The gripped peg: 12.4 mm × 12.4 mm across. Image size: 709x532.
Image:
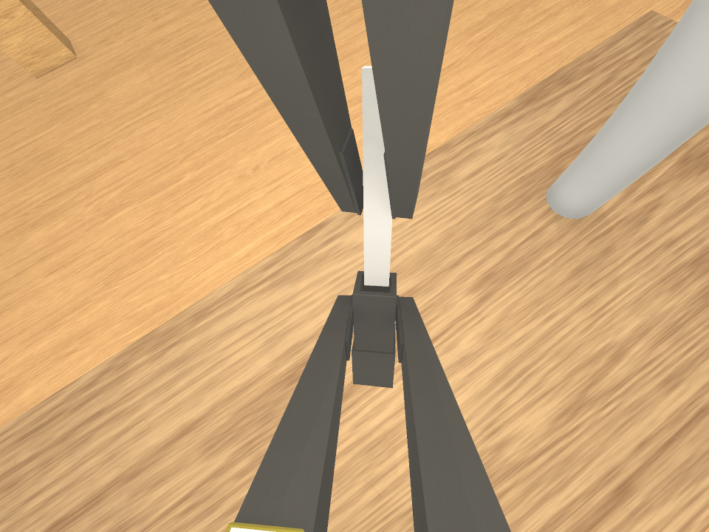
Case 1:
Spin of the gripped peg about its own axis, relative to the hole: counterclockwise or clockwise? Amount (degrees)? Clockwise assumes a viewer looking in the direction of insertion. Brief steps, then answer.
Across its tip, its midline runs from (366, 279) to (388, 280)
Matched to the hole, that would run from (366, 279) to (388, 280)
So it's rolled about 0°
=> 0 deg
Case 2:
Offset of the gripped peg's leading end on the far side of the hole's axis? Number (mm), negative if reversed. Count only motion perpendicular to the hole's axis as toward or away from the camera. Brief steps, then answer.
Tip at (377, 279), hole at (375, 282)
Gap along the axis ≈ 0.2 mm
Pushed straight in, it lands at (377, 279)
Its miss has a component of 2.9 px away from the camera
Scale that way ≈ 1.11 px/mm
Offset = 2.9 / 1.11 = 2.6 mm
=> 2.6
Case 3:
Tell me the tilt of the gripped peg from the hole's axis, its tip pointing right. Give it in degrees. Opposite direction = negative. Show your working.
Tip at (377, 279)
50 mm back along its center line: (379, 182)
If it were straight, that would be at (379, 182)
The difference has a component of 0.2 px left
At about 2.37 px/mm, that's 0.2 / 2.37 = 0.1 mm
Its back end leans asin(0.1 / 50) = 0° that way
=> 0
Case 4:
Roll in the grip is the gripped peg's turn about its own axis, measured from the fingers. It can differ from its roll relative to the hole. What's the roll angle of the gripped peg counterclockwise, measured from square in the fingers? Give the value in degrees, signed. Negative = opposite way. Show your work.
Across its tip, its midline runs from (366, 279) to (388, 280)
Square in the fingers, that would run from (366, 277) to (387, 281)
So it's rolled about 12° counterclockwise
=> 12
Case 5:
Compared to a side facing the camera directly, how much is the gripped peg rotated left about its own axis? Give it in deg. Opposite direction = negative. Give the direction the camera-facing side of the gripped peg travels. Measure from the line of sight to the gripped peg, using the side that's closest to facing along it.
3
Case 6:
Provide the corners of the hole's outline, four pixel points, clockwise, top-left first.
(363, 274), (389, 275), (389, 291), (360, 290)
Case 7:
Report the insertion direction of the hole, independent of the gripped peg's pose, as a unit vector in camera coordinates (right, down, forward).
[0.03, 0.85, 0.53]
